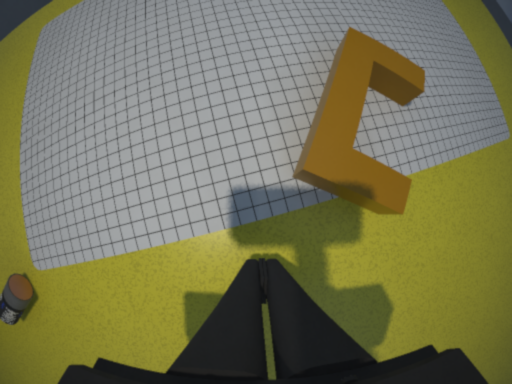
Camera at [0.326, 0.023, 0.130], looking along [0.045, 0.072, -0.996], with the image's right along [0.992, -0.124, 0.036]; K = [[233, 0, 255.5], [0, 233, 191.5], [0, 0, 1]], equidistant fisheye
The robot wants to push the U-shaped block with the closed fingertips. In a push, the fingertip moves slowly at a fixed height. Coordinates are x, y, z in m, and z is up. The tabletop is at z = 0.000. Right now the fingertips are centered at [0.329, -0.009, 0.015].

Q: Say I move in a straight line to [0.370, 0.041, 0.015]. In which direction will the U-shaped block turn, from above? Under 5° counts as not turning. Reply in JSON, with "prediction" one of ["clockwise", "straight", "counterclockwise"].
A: {"prediction": "straight"}
